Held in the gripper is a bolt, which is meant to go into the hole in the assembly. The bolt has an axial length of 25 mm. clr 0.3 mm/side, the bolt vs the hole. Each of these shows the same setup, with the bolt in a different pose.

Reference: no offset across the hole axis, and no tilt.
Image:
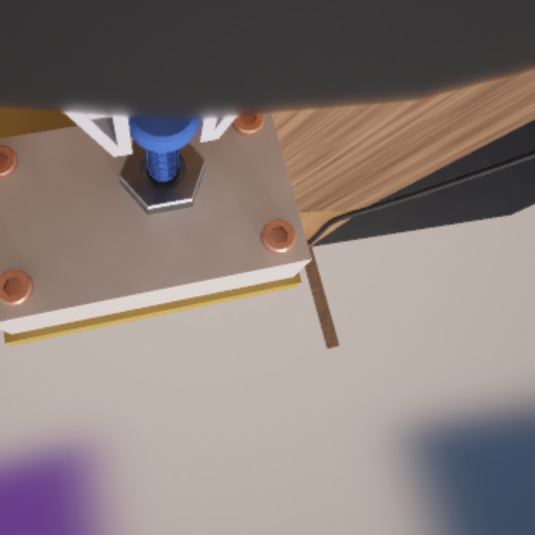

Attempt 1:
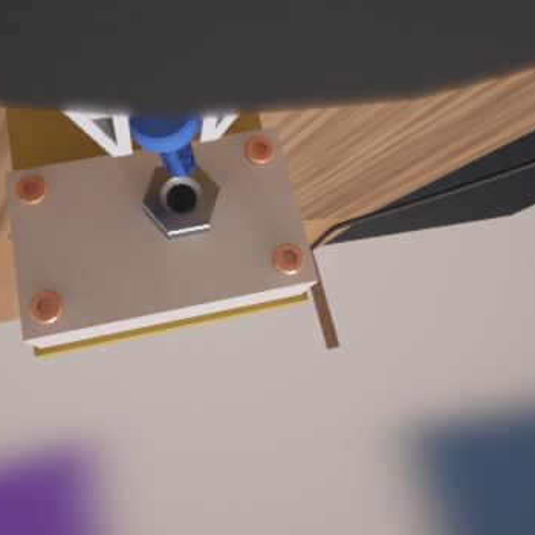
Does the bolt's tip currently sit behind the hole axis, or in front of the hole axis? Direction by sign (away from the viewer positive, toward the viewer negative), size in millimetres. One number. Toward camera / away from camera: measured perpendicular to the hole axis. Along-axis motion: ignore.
3
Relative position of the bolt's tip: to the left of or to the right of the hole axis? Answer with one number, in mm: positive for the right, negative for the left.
-1

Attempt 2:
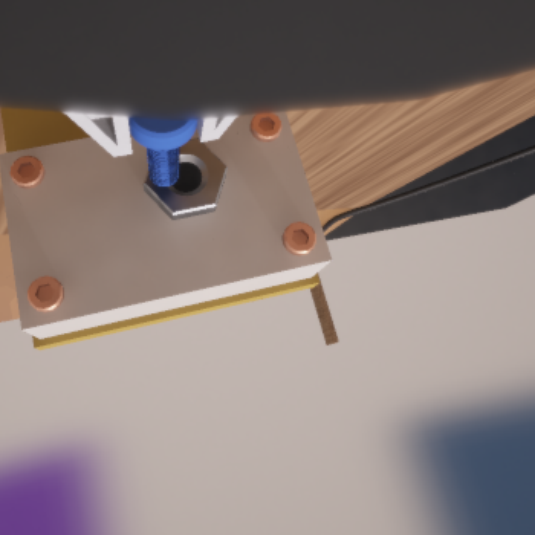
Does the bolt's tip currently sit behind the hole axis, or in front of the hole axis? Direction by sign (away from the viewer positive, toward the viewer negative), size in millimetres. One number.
-1
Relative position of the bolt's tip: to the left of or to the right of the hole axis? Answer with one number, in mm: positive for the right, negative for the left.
-4

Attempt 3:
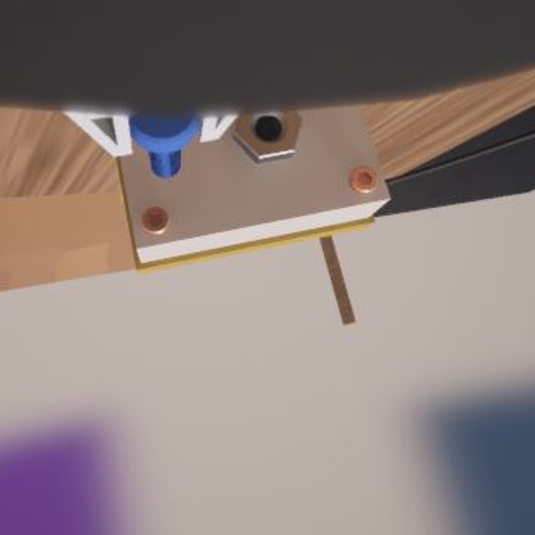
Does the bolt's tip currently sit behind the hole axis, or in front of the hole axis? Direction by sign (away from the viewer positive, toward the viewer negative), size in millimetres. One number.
-22
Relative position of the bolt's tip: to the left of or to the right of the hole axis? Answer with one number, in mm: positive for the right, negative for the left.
-20

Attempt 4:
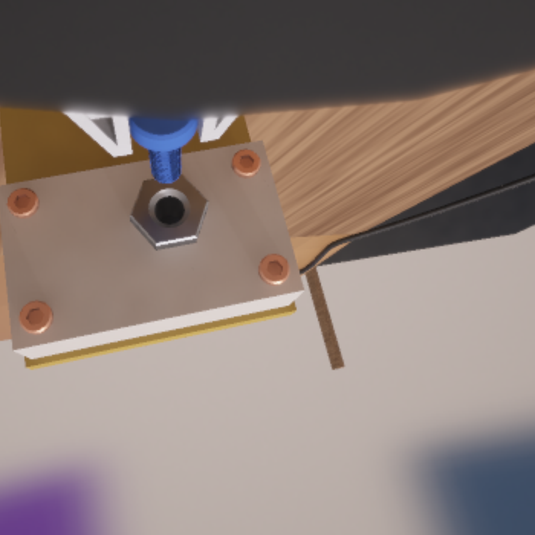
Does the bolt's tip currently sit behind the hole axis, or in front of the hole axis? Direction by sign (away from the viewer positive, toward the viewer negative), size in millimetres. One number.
3
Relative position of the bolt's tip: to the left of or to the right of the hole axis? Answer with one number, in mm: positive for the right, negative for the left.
-1
